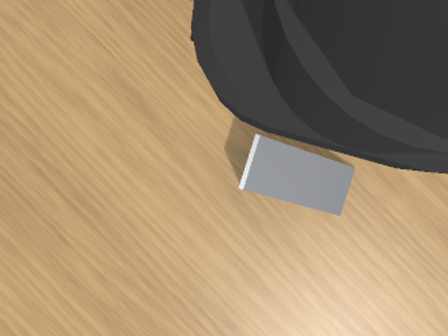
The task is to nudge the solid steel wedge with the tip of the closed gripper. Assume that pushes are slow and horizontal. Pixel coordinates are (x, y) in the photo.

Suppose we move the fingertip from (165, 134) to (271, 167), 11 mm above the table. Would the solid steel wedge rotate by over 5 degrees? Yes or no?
No

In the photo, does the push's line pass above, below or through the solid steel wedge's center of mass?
Through it

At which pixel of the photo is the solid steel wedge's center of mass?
(284, 172)
